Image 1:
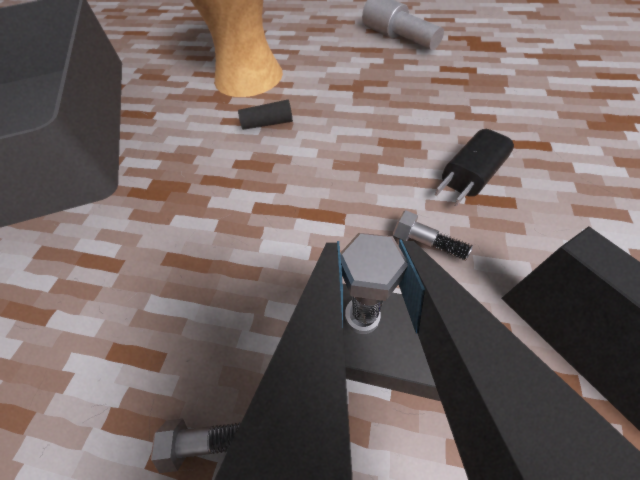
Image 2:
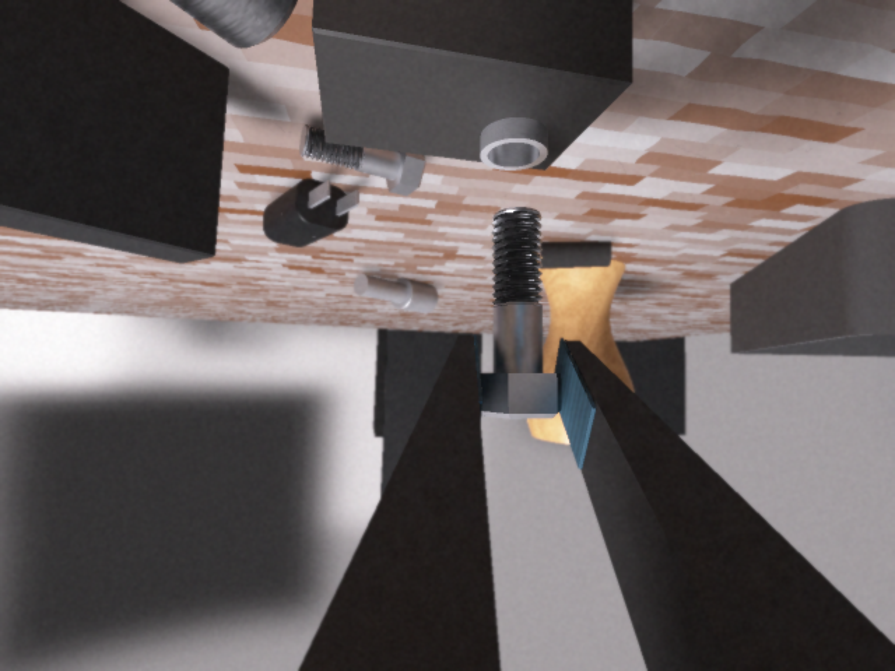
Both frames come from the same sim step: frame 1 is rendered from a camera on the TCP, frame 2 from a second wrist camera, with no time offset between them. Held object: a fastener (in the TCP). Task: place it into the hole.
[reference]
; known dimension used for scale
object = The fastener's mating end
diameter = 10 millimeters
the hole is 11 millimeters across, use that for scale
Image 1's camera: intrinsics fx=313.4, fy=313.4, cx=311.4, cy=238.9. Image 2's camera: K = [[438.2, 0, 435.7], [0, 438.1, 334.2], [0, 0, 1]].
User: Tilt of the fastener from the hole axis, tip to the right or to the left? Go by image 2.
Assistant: Left
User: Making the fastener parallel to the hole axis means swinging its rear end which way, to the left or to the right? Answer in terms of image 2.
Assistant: Left
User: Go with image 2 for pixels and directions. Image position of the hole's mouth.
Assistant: [513, 155]
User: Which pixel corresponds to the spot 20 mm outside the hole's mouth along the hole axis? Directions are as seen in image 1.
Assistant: [366, 294]
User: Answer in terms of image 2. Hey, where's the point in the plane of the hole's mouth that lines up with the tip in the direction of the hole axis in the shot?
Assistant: [518, 145]
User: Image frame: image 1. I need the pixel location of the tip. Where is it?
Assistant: [365, 311]
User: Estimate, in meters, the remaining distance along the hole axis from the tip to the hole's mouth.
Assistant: 0.0145 m
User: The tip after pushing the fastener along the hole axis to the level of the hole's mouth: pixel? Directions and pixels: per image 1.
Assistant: [362, 323]
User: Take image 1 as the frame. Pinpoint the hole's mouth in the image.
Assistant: [362, 313]
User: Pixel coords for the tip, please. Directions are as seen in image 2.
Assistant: [516, 215]
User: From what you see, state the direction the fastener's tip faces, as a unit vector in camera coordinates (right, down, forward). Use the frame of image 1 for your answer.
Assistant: [0.10, 0.53, 0.84]
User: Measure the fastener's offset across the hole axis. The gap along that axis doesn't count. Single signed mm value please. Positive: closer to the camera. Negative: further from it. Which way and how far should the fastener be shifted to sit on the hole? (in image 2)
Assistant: -4.1
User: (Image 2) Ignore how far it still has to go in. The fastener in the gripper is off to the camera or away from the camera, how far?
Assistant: To the camera, 4.1 mm.
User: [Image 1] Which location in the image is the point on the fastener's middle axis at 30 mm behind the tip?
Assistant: [370, 274]
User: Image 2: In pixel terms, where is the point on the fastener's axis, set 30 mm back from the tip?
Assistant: [517, 365]
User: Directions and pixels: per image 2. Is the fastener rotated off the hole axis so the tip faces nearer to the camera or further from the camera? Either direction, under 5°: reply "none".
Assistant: none
